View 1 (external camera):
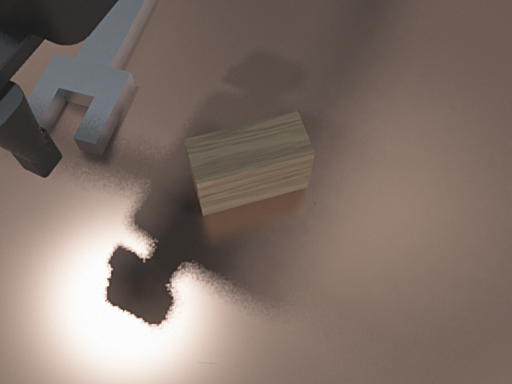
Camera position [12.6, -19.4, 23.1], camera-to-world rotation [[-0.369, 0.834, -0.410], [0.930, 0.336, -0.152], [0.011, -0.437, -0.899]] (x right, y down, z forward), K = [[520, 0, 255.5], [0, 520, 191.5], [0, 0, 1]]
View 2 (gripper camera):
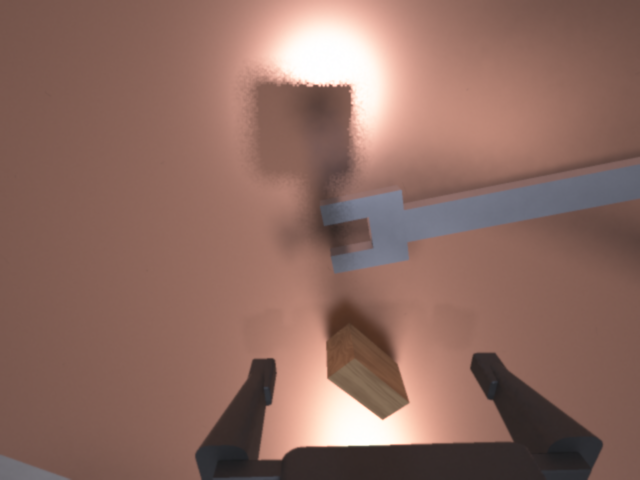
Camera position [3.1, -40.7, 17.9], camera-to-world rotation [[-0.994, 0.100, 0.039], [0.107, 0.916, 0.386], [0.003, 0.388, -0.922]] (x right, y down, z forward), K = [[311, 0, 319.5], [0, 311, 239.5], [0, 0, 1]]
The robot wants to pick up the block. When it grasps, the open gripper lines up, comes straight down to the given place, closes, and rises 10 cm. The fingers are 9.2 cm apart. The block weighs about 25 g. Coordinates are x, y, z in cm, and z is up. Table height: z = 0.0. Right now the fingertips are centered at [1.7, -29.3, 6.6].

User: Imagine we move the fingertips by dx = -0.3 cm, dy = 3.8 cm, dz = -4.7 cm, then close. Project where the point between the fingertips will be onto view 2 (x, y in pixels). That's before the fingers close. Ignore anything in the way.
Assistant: [368, 354]

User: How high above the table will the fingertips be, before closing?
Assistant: 2.0 cm

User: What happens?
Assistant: It slips out as the fingers close.

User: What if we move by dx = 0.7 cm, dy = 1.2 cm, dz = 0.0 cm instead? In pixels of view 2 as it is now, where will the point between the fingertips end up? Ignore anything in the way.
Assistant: [359, 383]

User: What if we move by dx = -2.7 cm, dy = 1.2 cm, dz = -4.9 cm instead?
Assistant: [405, 315]
